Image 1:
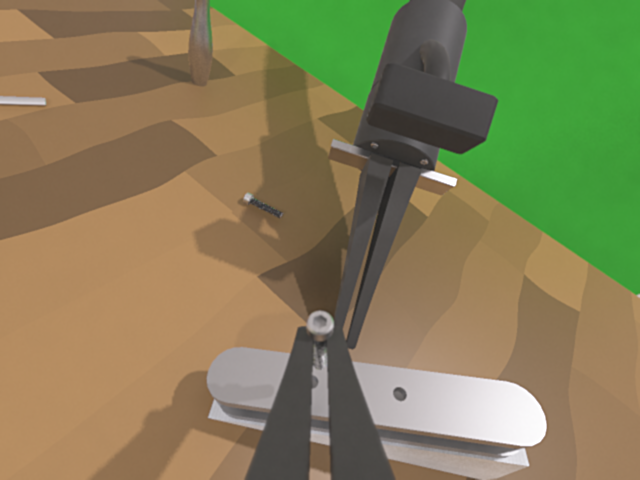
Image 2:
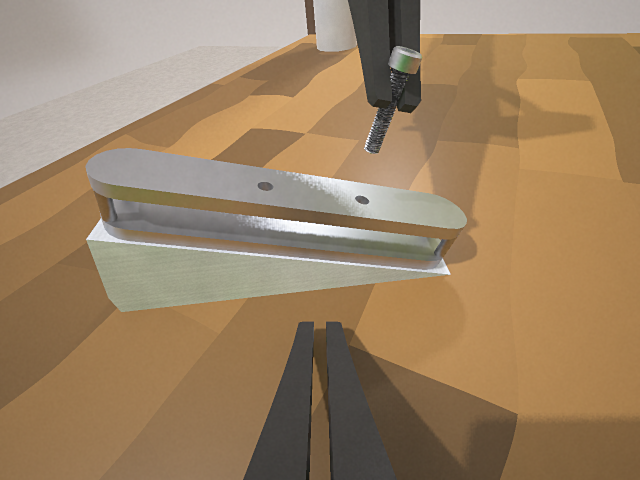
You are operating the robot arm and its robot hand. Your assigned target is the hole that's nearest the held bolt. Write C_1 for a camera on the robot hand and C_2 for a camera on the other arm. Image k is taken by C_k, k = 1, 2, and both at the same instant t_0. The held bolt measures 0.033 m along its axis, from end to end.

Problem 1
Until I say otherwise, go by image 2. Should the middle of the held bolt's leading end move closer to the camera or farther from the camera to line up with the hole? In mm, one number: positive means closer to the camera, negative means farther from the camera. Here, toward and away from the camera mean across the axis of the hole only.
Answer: -1.2

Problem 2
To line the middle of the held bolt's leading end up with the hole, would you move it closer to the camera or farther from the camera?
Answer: Farther

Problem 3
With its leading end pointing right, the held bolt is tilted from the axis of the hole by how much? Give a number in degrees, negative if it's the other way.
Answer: -1.1

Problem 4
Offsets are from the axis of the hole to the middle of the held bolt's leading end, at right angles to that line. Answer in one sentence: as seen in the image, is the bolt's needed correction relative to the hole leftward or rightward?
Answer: Its needed correction is rightward.

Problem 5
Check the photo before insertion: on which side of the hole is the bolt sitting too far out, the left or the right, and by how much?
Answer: The left, 3.4 mm
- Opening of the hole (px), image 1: (311, 381)
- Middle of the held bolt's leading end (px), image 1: (319, 363)
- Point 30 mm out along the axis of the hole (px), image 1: (311, 354)
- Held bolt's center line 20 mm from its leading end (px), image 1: (319, 340)
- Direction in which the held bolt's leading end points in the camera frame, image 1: [0.00, 0.70, 0.71]
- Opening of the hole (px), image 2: (362, 199)
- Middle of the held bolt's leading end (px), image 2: (371, 150)
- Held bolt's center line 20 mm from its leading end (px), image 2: (391, 95)
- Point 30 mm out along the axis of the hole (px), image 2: (387, 132)
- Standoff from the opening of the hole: 22.1 mm
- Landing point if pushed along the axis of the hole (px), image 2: (354, 198)
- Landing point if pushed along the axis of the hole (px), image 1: (319, 383)
